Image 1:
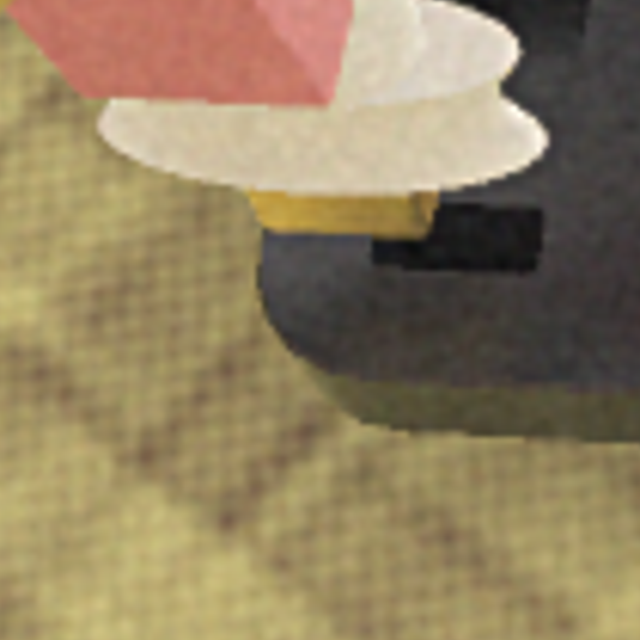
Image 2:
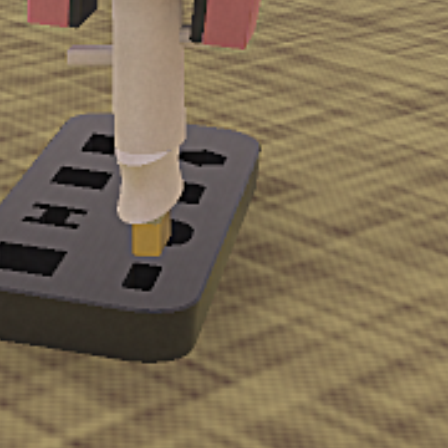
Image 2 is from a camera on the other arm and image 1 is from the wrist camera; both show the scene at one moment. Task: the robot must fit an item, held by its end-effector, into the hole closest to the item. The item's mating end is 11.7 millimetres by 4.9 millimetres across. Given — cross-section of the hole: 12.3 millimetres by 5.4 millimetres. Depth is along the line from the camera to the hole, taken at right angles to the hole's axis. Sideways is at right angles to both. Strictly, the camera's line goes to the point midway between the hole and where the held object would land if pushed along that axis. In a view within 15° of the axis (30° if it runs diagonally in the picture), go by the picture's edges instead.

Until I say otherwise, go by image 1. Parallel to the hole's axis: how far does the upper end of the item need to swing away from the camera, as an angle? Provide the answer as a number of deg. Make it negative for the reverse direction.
-5
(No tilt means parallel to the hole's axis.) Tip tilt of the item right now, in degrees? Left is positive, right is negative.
+5°
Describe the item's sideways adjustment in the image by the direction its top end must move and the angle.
Left, 5°
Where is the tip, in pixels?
[352, 205]
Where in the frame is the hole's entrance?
[458, 237]
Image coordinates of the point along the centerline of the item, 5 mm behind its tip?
[335, 164]
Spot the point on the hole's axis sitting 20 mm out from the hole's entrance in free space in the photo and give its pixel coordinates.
[386, 101]
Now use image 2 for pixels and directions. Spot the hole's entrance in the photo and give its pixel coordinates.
[142, 276]
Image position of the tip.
[151, 245]
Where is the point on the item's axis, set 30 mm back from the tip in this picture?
[148, 71]
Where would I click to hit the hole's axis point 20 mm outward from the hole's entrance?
[153, 168]
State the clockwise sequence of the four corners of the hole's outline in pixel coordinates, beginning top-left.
[133, 262], [163, 266], [150, 291], [120, 287]
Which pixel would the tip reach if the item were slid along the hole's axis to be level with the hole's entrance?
[147, 288]
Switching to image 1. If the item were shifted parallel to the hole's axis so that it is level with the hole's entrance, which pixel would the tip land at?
[383, 257]
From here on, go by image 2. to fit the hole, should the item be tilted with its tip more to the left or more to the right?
left
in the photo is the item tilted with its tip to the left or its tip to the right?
right
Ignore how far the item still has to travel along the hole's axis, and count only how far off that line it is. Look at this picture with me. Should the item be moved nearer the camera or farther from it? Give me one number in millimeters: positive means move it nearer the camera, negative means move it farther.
-5 mm
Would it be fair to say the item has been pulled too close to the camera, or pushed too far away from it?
pulled
